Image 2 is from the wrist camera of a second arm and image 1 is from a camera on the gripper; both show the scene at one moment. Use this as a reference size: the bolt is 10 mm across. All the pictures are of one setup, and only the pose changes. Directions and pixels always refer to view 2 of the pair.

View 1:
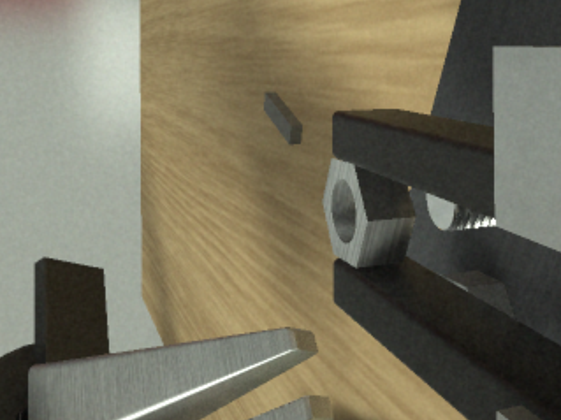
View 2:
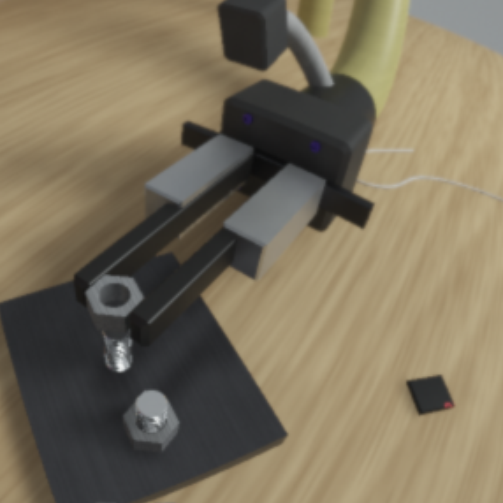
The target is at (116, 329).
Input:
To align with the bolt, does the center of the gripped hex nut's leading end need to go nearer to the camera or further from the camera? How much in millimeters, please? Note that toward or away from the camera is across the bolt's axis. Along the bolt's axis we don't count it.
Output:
0 mm
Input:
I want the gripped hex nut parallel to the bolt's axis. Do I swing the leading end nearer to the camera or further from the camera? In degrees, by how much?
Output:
0 degrees
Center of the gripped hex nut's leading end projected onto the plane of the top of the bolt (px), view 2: (116, 329)
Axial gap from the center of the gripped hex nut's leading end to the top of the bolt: 9 mm

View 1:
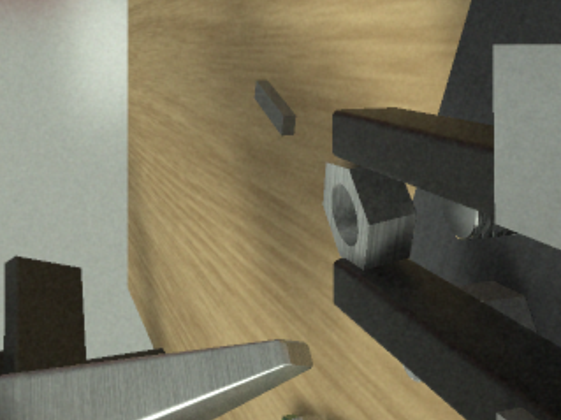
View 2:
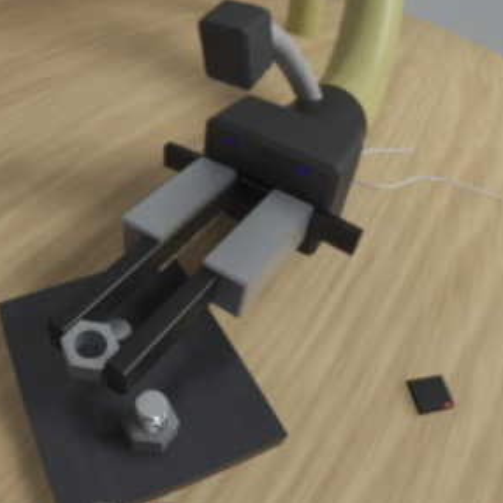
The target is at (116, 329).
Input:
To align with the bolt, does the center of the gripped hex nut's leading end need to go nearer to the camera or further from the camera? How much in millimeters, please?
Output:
12 mm further
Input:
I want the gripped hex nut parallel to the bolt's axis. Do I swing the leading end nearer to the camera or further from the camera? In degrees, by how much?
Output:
6 degrees nearer
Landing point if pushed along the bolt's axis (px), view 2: (90, 362)
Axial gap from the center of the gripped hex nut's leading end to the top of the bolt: 3 mm

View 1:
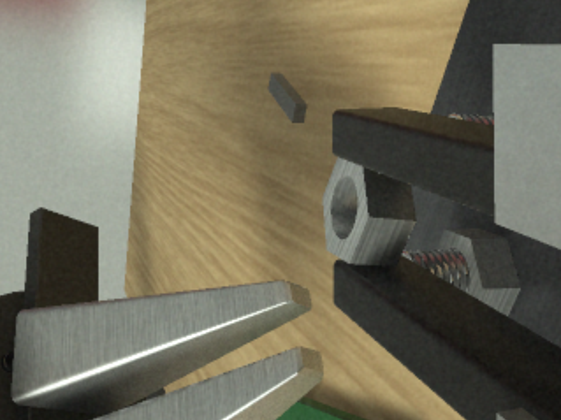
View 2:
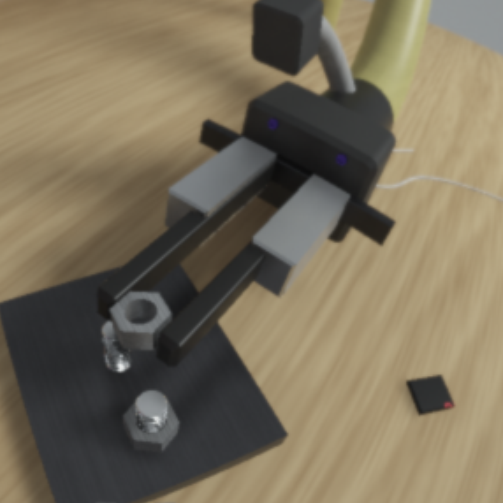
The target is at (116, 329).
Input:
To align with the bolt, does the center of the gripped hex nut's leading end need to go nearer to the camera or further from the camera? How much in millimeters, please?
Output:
8 mm further
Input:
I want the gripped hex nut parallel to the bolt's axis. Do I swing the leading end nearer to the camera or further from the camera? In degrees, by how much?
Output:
3 degrees further
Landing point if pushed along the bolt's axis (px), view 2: (141, 348)
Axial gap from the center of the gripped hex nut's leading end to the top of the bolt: 11 mm

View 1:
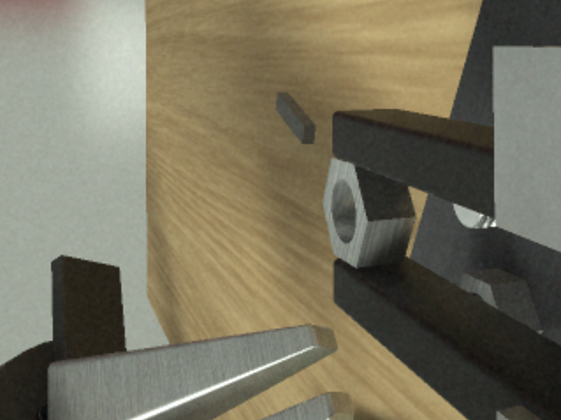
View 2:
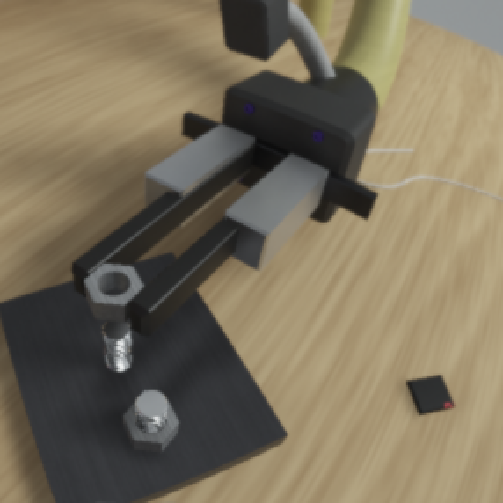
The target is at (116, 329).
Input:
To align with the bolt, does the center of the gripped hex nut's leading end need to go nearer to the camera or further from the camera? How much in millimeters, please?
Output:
0 mm
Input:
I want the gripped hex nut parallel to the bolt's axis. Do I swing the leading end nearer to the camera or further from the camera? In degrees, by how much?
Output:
0 degrees
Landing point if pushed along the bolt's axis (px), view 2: (116, 329)
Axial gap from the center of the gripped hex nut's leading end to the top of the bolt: 15 mm

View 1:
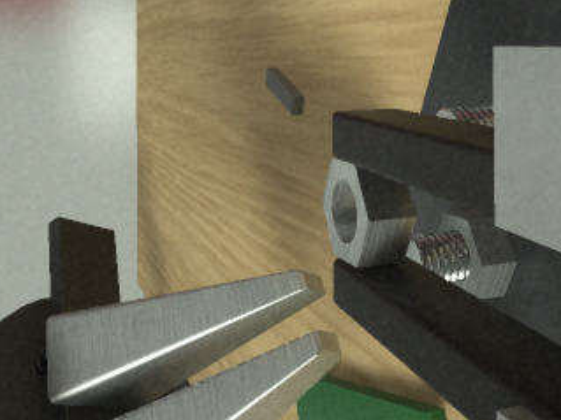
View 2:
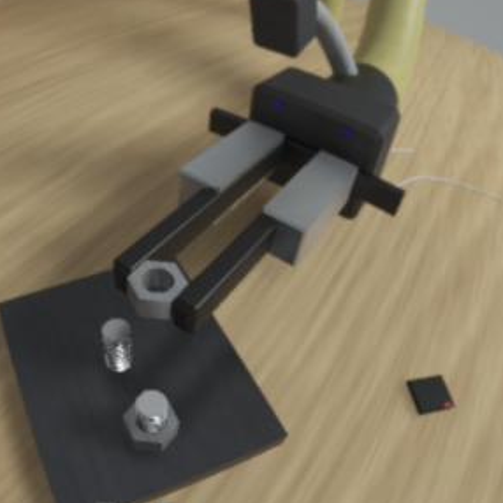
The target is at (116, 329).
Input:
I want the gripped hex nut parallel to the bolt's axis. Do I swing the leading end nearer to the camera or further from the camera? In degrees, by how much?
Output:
0 degrees
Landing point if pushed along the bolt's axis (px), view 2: (155, 328)
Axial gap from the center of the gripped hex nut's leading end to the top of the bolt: 16 mm
